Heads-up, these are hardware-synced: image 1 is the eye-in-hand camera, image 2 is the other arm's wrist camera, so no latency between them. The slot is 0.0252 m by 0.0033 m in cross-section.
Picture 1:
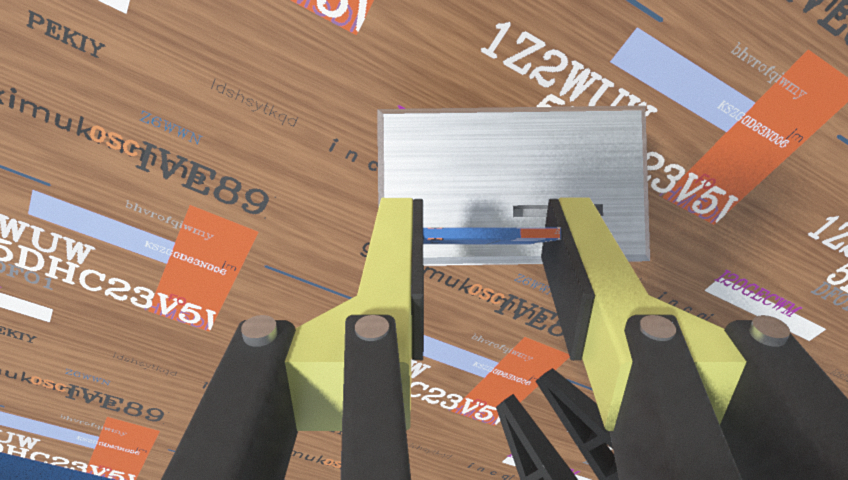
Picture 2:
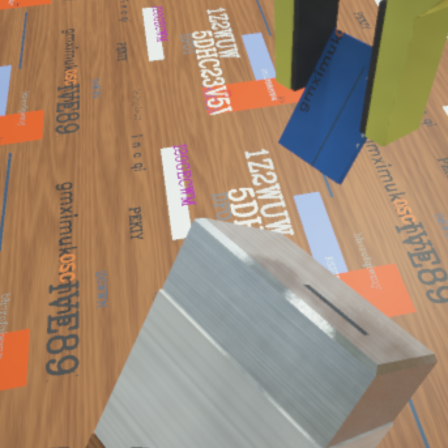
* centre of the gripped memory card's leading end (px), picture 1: [475, 240]
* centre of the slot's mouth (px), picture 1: [558, 210]
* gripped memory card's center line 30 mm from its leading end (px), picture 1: [491, 233]
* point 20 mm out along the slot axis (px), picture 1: [576, 203]
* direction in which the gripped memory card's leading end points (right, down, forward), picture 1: [0.00, 0.04, 1.00]
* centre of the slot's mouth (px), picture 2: [335, 308]
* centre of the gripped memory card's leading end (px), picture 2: [308, 163]
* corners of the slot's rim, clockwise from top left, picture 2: [302, 284], [308, 284], [369, 334], [364, 335]
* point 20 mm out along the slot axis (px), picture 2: [372, 249]
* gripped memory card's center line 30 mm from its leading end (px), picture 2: [366, 54]
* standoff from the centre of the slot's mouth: 30.4 mm
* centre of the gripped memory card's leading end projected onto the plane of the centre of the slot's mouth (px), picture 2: [258, 258]
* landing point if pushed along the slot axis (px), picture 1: [465, 244]

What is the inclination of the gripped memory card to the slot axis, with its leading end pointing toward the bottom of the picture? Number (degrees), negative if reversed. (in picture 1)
0

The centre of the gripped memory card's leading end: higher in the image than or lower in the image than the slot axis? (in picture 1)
lower

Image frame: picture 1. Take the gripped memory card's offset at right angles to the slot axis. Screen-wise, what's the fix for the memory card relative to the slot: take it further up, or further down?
Take it further up on the screen.
